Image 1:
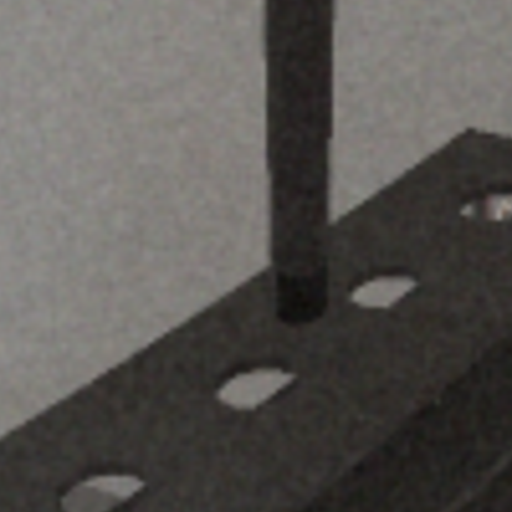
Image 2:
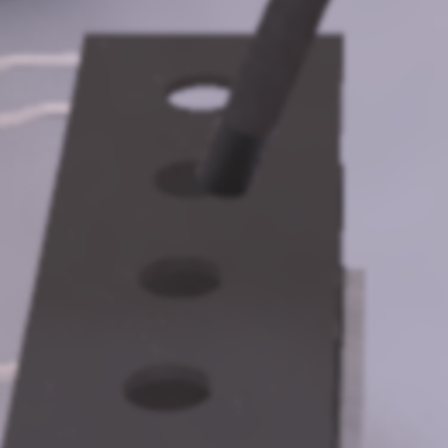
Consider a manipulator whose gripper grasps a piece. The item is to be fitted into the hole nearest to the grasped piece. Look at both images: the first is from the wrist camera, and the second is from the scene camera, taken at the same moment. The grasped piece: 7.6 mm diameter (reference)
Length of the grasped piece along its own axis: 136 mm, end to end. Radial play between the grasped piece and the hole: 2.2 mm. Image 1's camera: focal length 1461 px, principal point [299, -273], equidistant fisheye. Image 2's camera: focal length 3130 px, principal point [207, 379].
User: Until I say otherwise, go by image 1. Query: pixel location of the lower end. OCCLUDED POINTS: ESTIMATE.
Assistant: [299, 307]
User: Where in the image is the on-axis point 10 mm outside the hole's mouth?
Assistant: [246, 324]
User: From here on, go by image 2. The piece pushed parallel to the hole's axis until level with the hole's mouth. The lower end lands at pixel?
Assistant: [222, 260]
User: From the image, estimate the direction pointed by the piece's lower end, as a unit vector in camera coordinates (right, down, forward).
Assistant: [-0.30, 0.67, 0.67]
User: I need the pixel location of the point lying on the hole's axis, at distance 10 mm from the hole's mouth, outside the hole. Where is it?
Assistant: [178, 213]
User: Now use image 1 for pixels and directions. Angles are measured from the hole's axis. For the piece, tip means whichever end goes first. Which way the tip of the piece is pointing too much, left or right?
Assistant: It points too much to the left.
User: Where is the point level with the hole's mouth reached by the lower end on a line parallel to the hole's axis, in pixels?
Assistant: [309, 376]
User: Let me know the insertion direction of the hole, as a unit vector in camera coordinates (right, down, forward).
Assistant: [0.12, 0.98, 0.17]
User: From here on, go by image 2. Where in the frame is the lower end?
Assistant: [220, 184]
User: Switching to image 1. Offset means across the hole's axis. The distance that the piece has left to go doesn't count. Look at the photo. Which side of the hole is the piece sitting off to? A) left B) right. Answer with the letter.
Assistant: B
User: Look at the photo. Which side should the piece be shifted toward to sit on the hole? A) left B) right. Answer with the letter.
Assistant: A
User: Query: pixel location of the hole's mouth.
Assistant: [256, 382]
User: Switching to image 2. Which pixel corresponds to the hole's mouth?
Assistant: [181, 277]
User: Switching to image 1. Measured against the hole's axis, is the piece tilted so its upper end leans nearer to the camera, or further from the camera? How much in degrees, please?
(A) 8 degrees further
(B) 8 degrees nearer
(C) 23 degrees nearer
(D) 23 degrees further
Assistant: C
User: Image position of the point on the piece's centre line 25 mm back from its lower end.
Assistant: [299, 191]
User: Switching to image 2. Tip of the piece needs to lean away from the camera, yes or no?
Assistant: No
